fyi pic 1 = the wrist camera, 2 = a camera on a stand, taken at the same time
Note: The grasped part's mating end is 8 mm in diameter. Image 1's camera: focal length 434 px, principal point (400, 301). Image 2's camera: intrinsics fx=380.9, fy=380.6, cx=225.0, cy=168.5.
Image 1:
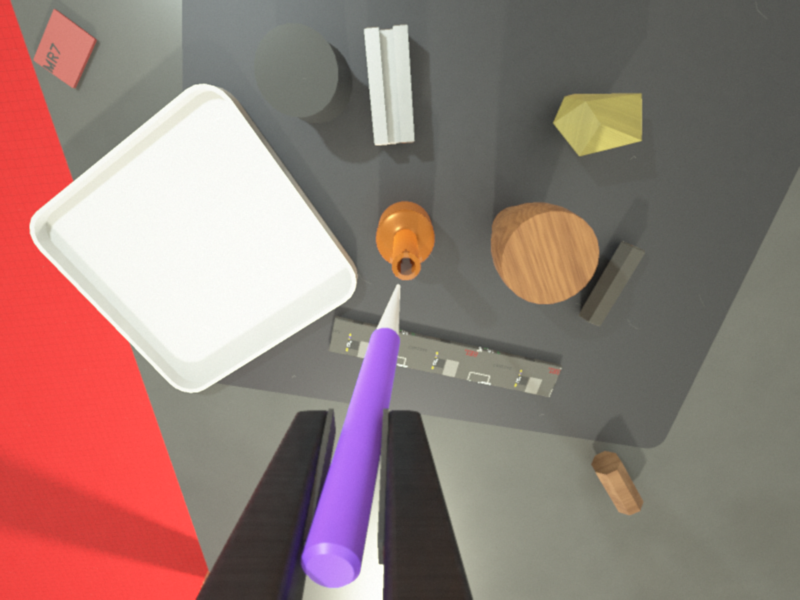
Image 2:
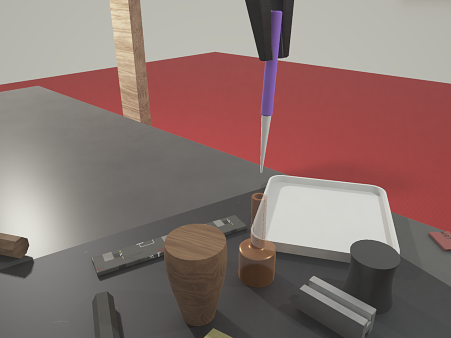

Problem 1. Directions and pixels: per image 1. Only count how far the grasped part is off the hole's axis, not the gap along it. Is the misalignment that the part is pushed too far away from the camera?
Yes
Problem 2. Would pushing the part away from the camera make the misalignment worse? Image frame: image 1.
Yes
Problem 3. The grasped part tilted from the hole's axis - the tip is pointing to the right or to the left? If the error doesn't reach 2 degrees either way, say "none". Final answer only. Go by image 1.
right
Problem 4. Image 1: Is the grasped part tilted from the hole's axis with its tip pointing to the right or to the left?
right
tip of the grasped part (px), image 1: (398, 286)
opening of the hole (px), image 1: (406, 266)
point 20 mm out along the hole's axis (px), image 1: (406, 279)
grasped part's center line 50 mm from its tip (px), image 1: (386, 337)
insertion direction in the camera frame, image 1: [0.00, -0.36, 0.93]
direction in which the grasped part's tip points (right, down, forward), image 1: [0.08, -0.37, 0.93]
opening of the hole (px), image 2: (259, 196)
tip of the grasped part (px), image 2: (261, 172)
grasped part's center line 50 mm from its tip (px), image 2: (266, 116)
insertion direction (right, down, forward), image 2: [0.00, 0.91, 0.42]
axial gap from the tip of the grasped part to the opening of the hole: 21.5 mm
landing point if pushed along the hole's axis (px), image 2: (260, 194)
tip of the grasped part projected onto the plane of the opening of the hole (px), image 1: (398, 271)
